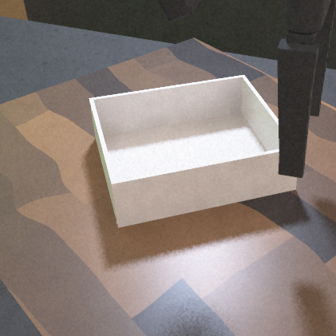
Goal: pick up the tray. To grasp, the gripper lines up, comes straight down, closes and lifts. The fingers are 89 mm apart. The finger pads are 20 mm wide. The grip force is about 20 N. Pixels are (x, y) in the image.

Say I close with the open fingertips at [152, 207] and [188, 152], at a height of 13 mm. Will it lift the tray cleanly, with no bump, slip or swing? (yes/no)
no
